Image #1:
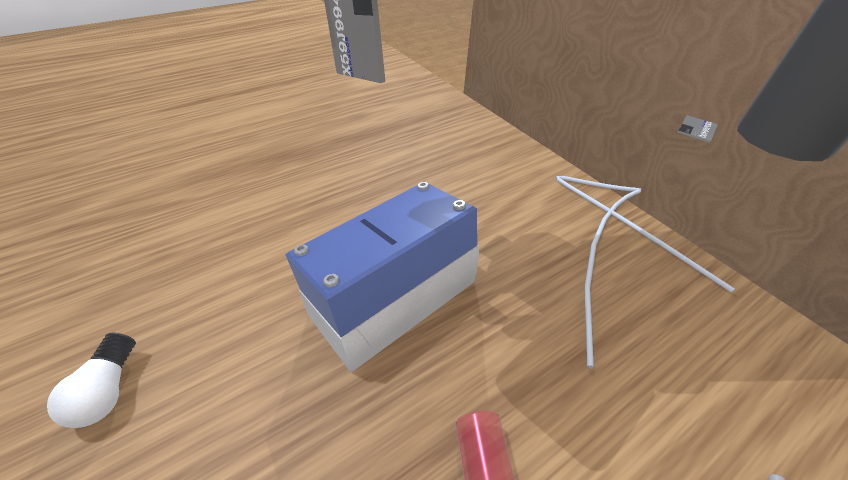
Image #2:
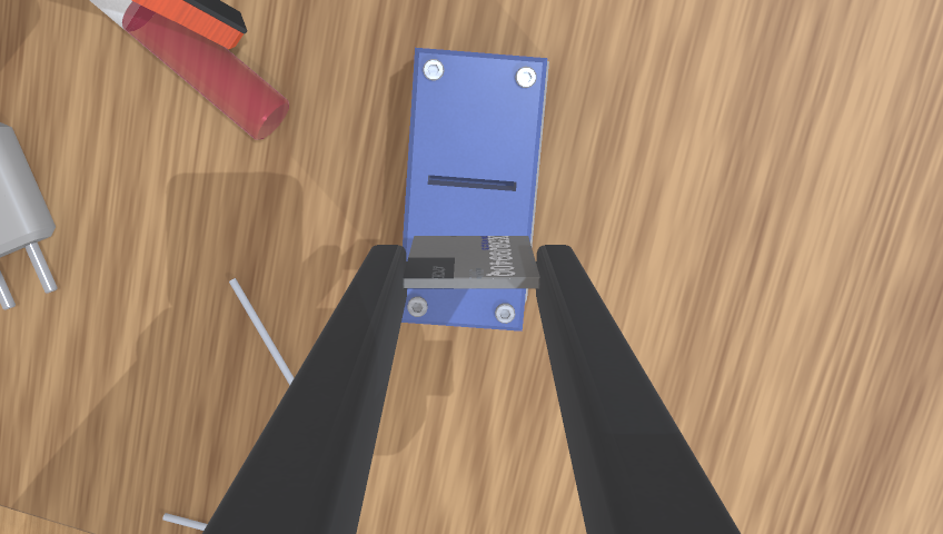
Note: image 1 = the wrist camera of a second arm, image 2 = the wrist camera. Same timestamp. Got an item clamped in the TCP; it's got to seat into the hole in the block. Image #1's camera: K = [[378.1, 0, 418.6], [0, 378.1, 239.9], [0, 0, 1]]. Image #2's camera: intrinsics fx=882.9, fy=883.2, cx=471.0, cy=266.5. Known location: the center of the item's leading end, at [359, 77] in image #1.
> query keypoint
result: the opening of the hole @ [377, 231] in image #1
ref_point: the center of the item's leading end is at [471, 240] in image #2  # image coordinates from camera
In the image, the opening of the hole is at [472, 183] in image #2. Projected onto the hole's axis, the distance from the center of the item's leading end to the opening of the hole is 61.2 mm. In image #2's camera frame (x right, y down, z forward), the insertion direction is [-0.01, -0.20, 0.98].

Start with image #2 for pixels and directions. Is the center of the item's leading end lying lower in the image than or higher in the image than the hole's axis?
lower
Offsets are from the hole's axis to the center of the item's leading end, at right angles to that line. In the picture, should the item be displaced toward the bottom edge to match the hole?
No
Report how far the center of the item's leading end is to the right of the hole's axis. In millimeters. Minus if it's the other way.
-0.7
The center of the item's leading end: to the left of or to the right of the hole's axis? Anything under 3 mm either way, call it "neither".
neither
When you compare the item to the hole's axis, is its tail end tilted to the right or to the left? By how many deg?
0°
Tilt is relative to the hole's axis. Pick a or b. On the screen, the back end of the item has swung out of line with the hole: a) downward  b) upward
a
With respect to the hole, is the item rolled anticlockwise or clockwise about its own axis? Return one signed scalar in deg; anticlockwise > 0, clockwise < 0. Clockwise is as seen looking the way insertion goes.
+4
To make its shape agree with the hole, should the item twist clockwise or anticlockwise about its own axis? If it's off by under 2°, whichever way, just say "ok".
clockwise
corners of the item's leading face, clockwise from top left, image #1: [336, 73], [341, 72], [385, 82], [380, 83]
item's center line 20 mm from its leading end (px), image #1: [350, 6]
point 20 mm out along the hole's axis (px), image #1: [368, 190]
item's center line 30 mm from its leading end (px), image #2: [471, 280]
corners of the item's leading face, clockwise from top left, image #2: [414, 235], [528, 235], [528, 245], [414, 245]
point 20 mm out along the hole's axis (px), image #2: [472, 191]
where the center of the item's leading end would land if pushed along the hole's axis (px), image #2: [469, 202]
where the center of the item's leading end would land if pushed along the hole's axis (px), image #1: [388, 225]
